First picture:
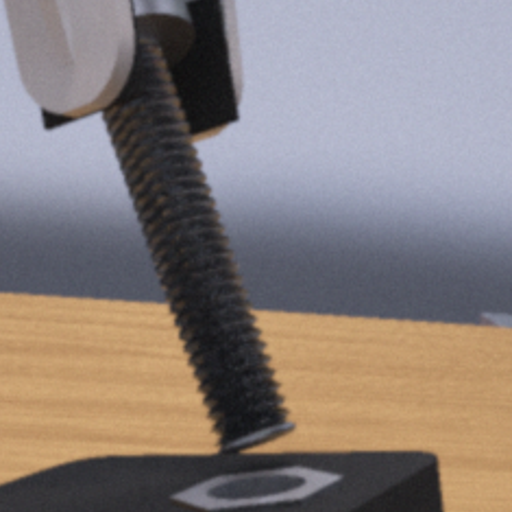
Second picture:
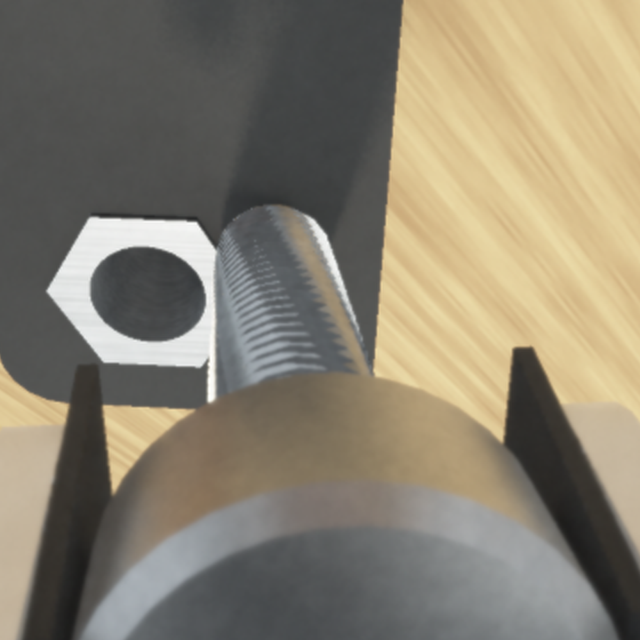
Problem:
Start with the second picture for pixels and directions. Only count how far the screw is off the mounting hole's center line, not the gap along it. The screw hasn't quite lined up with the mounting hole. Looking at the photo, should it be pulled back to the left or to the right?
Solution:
It should be pulled back to the left.

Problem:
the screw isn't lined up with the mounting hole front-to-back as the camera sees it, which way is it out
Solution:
forward, toward the camera

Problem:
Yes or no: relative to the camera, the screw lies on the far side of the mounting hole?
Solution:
No

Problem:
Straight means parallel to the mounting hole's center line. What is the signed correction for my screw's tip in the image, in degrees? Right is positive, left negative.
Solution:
2°

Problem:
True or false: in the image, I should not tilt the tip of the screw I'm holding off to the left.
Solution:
True

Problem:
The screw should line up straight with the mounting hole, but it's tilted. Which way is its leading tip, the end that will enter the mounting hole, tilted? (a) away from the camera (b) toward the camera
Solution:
a

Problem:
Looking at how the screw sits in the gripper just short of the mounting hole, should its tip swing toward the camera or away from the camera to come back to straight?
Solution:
Its tip should swing 19° toward the camera.
